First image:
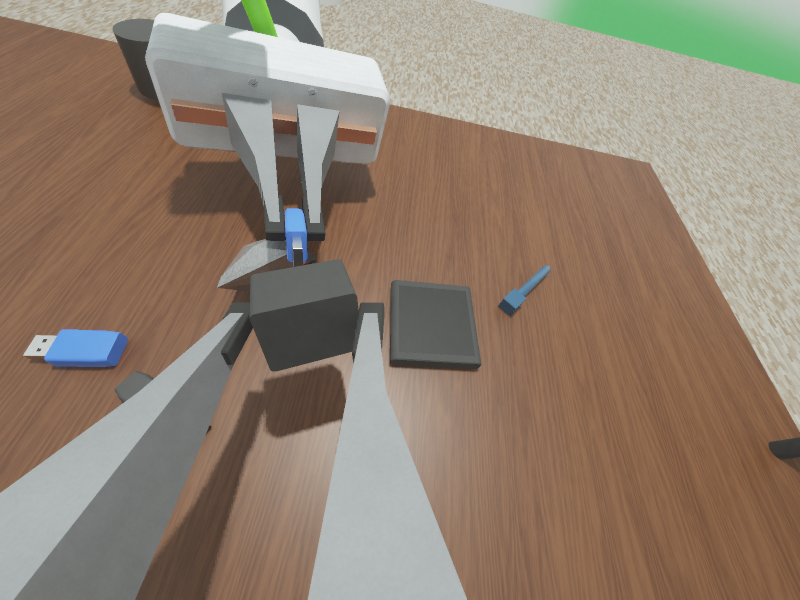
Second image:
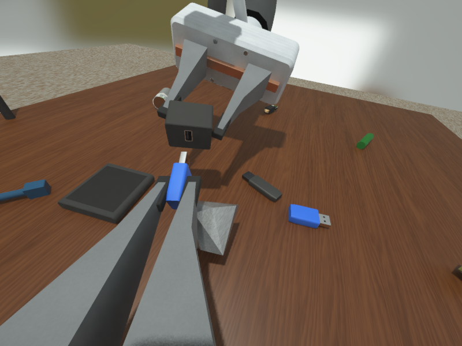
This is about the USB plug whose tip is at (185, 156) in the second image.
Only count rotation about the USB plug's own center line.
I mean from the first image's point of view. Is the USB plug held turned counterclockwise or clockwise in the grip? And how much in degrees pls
0.9 deg counterclockwise
